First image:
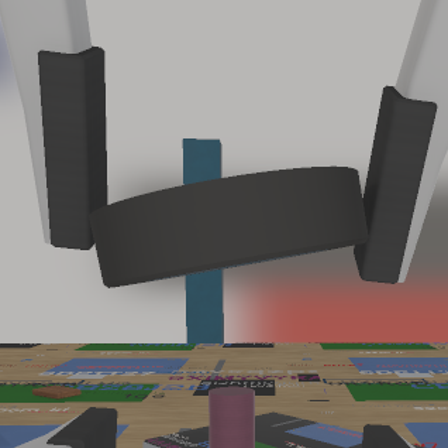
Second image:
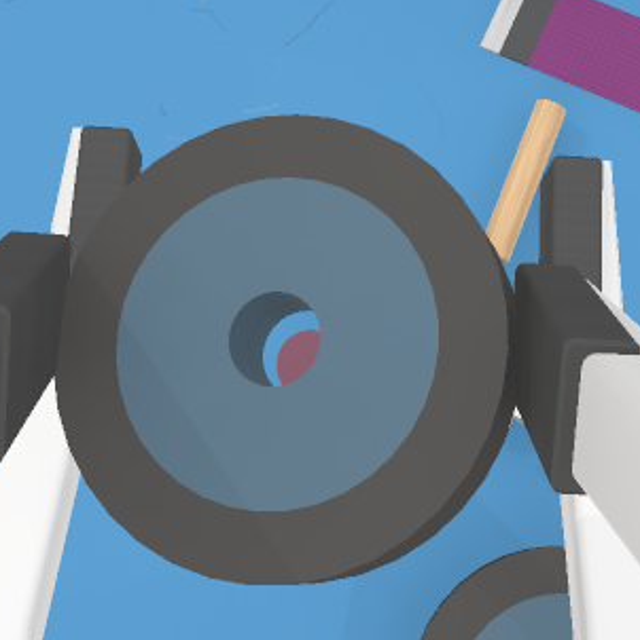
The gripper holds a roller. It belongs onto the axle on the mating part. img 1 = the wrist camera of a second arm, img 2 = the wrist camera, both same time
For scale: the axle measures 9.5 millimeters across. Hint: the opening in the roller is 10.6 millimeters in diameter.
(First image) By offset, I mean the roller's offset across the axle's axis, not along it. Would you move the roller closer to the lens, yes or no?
No

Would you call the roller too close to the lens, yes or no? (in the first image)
Yes

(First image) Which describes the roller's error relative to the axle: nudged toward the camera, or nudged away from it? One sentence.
It's nudged toward the camera.

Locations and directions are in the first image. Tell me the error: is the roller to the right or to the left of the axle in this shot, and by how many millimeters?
To the right, 1.6 millimeters

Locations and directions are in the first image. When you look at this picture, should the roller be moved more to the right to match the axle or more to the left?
left

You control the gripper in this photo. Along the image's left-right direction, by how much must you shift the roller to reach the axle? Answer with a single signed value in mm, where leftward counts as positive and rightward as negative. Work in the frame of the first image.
+1.6 mm

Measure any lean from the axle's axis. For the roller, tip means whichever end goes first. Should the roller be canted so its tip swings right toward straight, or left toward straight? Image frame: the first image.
Left
